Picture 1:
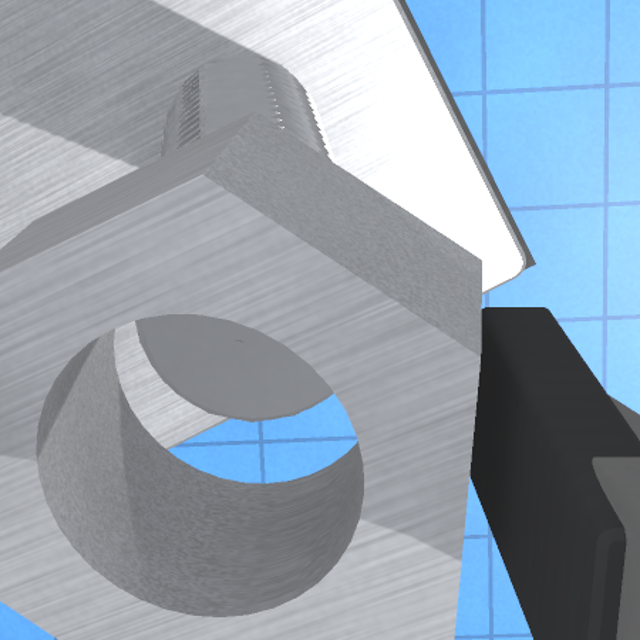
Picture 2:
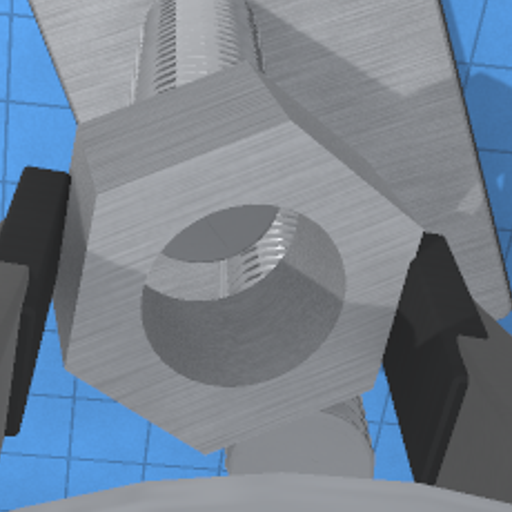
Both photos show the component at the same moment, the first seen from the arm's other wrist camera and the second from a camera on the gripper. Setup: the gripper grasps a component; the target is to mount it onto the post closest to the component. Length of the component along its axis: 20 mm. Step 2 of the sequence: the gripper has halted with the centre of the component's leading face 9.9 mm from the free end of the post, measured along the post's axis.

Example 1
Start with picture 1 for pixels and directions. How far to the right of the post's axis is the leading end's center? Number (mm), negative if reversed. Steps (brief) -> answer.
Leading end at (247, 358), post at (256, 313)
Gap along the axis ≈ 9.9 mm
Pushed straight on, it lands at (245, 316)
Its miss has a component of 11.2 px left
Scale that way ≈ 10.53 px/mm
Offset = 11.2 / 10.53 = 1.1 mm
Answer: -1.1
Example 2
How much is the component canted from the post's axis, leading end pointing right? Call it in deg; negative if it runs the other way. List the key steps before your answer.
Leading end at (247, 358)
20 mm back along its center line: (197, 468)
If it were straight, that would be at (252, 470)
The difference has a component of 55.6 px left
At about 13.84 px/mm, that's 55.6 / 13.84 = 4.0 mm
Its back end leans asin(4.0 / 20) = 12° that way, so its leading end points right
Answer: 12
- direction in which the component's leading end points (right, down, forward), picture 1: [0.20, -0.29, 0.94]
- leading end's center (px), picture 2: (208, 220)
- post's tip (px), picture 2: (200, 191)
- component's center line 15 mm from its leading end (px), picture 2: (234, 276)
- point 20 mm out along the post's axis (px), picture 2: (200, 256)
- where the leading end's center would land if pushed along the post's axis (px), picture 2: (208, 190)
